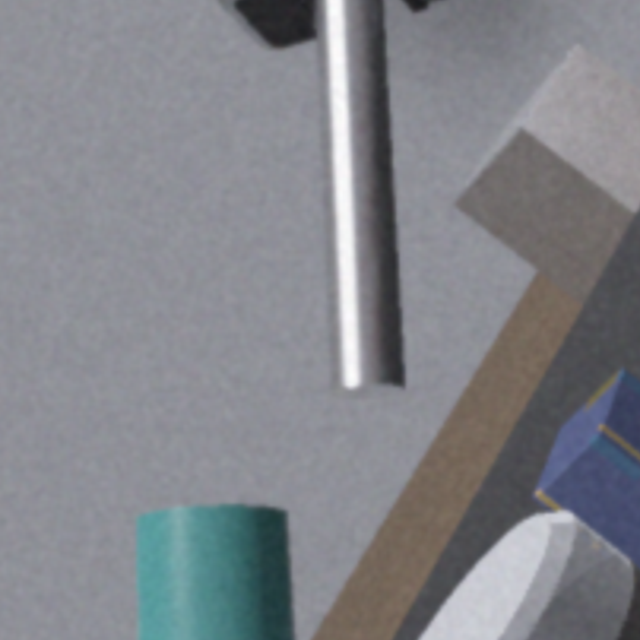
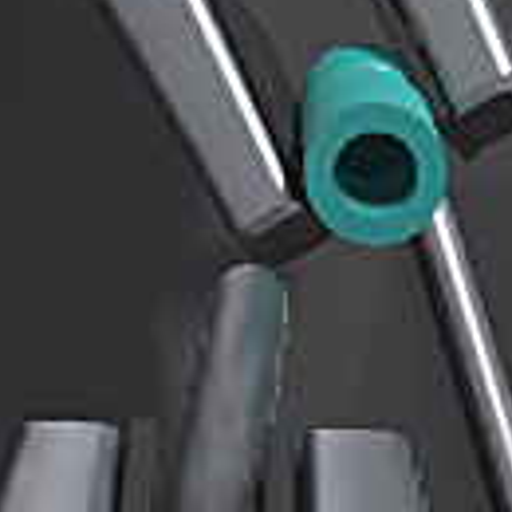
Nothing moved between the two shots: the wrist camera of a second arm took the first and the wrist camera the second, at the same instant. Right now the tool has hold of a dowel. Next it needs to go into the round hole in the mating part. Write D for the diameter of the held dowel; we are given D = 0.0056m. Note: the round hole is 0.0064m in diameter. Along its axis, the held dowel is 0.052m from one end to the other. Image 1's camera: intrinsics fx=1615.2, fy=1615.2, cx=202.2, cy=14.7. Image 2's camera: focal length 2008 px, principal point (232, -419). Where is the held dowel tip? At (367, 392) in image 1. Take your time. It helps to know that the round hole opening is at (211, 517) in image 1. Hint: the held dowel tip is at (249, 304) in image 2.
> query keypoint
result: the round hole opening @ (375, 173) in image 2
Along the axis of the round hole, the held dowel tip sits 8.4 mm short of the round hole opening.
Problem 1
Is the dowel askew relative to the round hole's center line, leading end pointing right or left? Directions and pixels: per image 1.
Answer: Left
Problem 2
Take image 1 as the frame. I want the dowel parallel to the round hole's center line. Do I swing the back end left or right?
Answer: Left
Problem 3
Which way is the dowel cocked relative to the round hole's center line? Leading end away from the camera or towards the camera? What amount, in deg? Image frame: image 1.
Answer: 2 degrees away
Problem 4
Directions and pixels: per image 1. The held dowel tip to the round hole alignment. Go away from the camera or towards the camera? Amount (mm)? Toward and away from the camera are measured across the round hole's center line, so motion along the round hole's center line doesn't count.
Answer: 1.4 mm towards
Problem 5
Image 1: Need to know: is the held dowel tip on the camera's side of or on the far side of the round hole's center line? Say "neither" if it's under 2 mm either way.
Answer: neither
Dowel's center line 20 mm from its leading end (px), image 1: (355, 132)
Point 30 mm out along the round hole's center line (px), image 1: (195, 119)
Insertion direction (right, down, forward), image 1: [0.04, 0.90, -0.43]
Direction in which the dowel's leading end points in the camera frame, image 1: [0.01, 0.91, -0.41]
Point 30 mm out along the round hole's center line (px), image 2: (402, 306)
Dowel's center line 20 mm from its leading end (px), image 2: (231, 409)
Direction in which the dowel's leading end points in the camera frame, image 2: [0.06, 0.04, 1.00]
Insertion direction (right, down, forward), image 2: [0.02, 0.03, 1.00]
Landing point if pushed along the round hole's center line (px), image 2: (250, 266)
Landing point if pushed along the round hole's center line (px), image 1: (378, 511)
